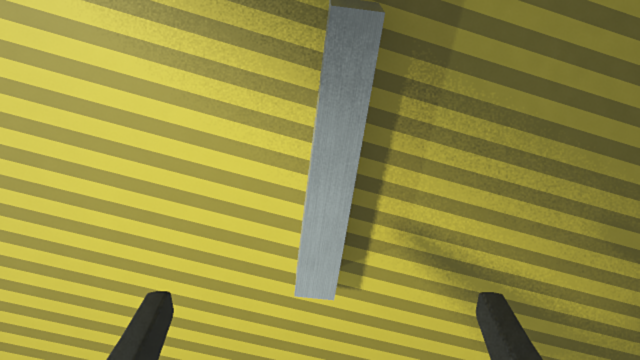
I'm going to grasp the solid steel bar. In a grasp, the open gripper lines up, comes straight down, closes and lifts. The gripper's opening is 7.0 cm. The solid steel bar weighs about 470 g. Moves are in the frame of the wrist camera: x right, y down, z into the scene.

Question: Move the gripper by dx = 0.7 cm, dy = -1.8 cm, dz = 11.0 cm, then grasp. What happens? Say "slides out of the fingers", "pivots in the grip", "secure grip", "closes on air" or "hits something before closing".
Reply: secure grip

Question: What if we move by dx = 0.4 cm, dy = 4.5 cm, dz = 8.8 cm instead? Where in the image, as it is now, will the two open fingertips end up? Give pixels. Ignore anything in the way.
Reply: [247, 356] and [417, 357]

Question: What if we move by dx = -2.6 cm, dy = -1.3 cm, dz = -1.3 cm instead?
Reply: [24, 254] and [369, 255]
